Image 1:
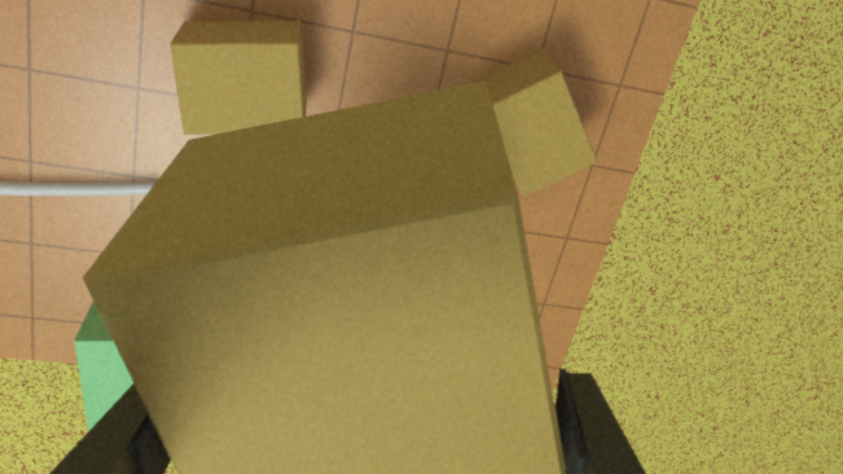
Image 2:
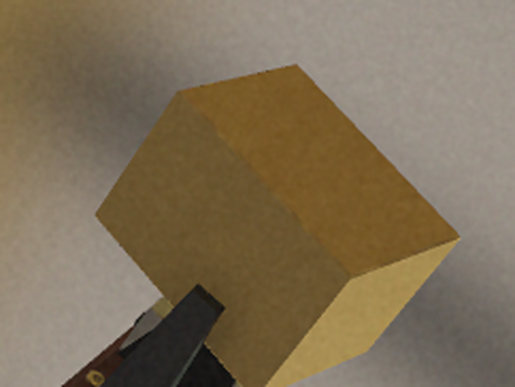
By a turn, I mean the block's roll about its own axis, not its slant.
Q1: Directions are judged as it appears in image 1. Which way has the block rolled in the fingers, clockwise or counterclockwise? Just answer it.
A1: counterclockwise
